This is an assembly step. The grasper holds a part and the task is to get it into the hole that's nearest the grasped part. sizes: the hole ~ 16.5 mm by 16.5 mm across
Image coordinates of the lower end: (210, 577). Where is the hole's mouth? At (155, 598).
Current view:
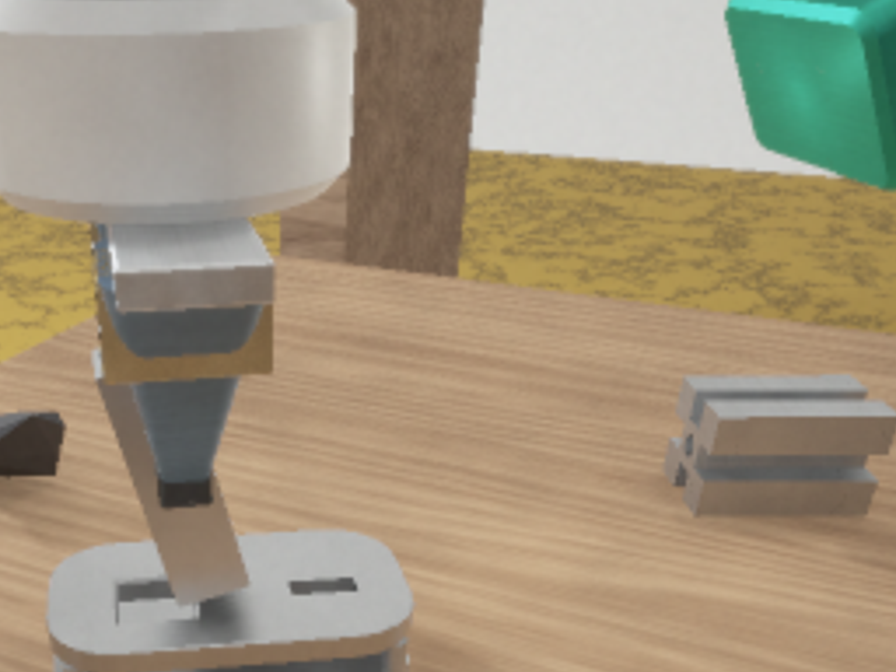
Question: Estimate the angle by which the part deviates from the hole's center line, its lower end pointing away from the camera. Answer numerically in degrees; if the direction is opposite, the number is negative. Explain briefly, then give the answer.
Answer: Lower end at (210, 577)
10 mm back along its center line: (197, 539)
If it were straight, that would be at (208, 537)
The difference has a component of 0.2 px toward the camera
At about 2.32 px/mm, that's 0.2 / 2.32 = 0.1 mm
Its top leans asin(0.1 / 10) = 1° that way, so its lower end points away from the camera
Answer: 1

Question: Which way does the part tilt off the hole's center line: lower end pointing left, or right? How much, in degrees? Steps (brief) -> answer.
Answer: Lower end at (210, 577)
10 mm back along its center line: (197, 539)
If it were straight, that would be at (208, 537)
The difference has a component of 11.7 px left
At about 4.73 px/mm, that's 11.7 / 4.73 = 2.5 mm
Its top leans asin(2.5 / 10) = 14° that way, so its lower end points right
Answer: 14° right

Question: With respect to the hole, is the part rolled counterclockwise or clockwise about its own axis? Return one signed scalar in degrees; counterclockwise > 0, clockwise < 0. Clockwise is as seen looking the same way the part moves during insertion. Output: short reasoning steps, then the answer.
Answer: Across its lower end, its midline runs from (175, 588) to (245, 566)
Matched to the hole, that would run from (174, 588) to (245, 567)
So it's rolled about 2° counterclockwise
Answer: 2

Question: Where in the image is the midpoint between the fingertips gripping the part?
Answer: (179, 471)

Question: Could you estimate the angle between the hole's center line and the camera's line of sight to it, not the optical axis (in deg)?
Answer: 58

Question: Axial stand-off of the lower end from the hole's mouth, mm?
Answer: 4.3 mm

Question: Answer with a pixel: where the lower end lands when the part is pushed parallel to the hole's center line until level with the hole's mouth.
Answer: (210, 594)
